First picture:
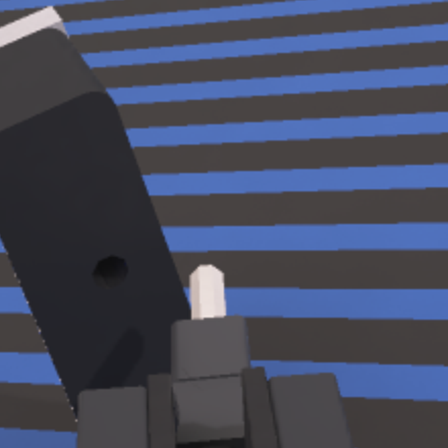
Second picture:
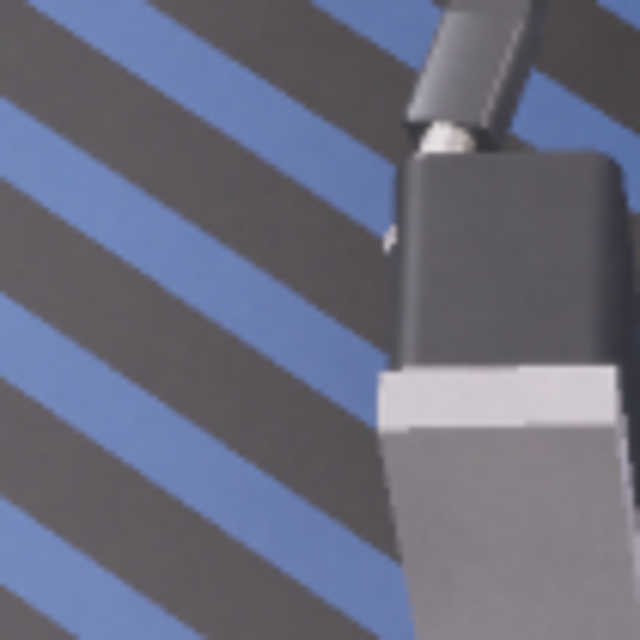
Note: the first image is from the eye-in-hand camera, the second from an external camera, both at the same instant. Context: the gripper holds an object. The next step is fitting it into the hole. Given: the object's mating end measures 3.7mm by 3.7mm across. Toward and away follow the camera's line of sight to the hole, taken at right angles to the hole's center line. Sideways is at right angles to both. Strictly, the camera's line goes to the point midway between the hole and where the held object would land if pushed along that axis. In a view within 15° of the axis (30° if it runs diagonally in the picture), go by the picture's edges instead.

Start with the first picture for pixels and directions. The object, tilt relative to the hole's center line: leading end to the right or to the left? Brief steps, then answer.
Leading end at (206, 278)
30 mm back along its center line: (215, 441)
If it were straight, that would be at (316, 439)
The difference has a component of 87.4 px to the left
At about 10.66 px/mm, that's 87.4 / 10.66 = 8.2 mm
Its tail end leans asin(8.2 / 30) = 16° that way, so its leading end points to the right
So: Right
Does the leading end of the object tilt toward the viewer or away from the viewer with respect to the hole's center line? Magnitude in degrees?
Away, 10°
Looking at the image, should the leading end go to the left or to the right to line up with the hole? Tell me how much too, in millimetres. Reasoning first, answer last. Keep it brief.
Leading end at (206, 278), hole at (110, 272)
Gap along the axis ≈ 9.1 mm
Pushed straight in, it lands at (180, 239)
Its miss has a component of 77.1 px to the right
Scale that way ≈ 8.37 px/mm
Offset = 77.1 / 8.37 = 9.2 mm
So: Left, 9.2 mm
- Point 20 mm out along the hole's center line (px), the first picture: (163, 367)
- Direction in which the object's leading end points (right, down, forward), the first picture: [0.02, -0.26, 0.97]
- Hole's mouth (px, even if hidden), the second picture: (516, 344)
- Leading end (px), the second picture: (405, 259)
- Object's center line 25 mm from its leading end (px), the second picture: (499, 8)
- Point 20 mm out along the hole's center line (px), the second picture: (522, 151)
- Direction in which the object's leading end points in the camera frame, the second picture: [-0.28, 0.90, -0.34]
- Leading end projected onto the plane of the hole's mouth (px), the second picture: (401, 348)
